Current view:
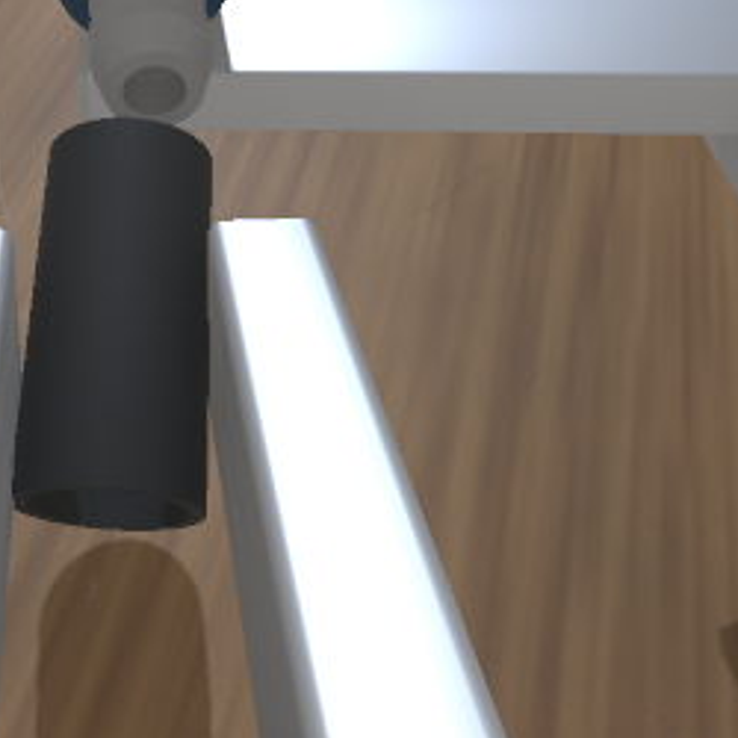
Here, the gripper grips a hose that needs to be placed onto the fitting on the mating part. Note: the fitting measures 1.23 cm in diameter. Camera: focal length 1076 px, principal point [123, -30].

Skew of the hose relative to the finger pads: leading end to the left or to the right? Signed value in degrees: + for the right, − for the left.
6

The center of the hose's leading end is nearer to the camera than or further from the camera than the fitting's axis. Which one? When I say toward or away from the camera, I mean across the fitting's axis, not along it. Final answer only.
further

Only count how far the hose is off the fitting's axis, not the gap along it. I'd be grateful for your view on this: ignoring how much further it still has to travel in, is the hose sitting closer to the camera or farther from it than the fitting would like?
farther

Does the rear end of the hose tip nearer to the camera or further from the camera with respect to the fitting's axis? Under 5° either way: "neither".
further

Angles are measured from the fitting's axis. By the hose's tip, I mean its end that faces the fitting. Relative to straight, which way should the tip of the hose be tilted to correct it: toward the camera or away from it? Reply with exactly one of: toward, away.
away

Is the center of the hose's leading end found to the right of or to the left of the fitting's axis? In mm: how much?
left, 3 mm

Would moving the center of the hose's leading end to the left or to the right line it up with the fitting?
right

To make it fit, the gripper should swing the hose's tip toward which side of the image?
Left

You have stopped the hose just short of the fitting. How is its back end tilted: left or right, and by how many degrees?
Left, 7°

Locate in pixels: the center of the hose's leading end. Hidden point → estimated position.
[130, 156]

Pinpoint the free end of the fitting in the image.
[154, 91]

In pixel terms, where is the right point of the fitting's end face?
[204, 87]

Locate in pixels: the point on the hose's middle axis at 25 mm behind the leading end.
[111, 446]

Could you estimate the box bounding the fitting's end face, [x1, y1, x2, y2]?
[104, 51, 204, 128]

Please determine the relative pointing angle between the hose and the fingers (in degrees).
35°

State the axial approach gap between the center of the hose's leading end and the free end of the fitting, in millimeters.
6 mm

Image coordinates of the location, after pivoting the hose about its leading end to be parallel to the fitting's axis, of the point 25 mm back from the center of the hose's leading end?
[143, 399]

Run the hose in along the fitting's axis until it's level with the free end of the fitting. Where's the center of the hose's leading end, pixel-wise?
[128, 112]

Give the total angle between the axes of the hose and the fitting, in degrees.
19°
